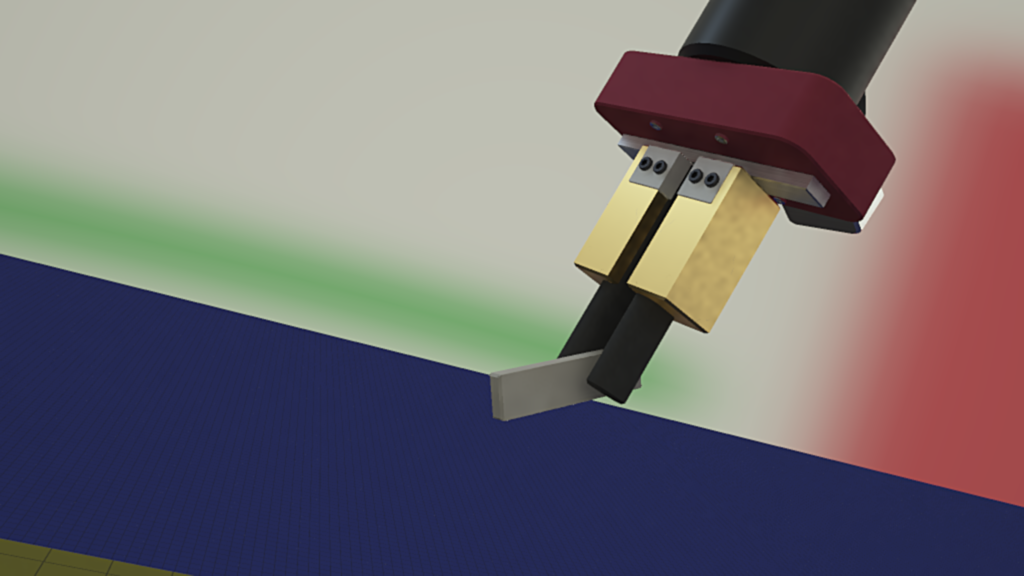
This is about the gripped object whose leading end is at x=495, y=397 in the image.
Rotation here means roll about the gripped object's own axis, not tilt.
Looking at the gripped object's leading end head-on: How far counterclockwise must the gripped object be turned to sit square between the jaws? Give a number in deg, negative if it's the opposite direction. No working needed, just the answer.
-11
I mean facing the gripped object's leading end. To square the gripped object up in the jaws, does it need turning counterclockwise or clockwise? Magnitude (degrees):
clockwise, 11 deg
